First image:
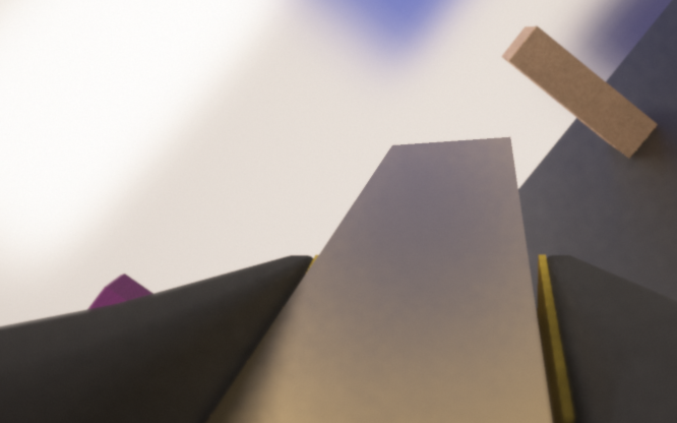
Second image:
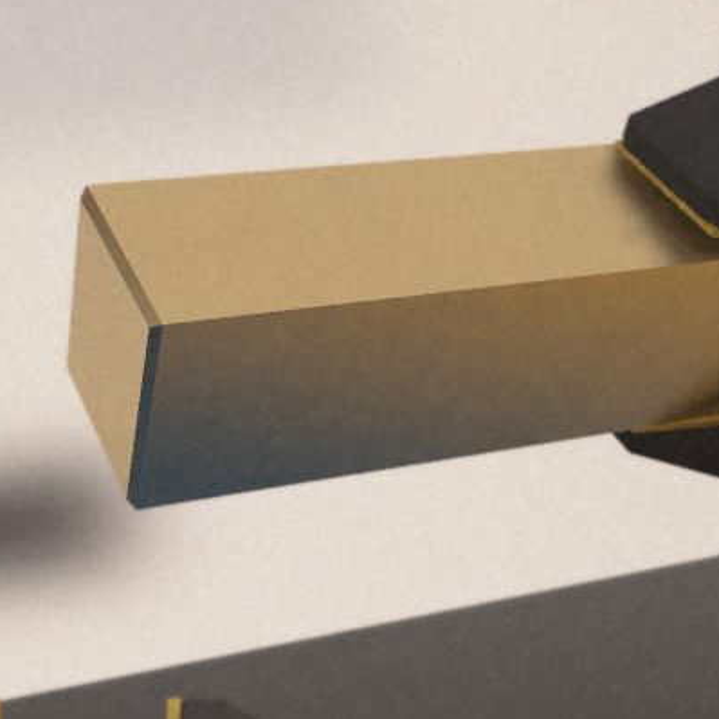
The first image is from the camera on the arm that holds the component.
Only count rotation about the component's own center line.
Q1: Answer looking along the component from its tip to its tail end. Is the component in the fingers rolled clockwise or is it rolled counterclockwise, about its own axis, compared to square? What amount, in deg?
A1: Clockwise, 4 deg
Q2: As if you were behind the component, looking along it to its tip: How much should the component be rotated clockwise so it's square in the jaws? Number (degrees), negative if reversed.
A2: +4
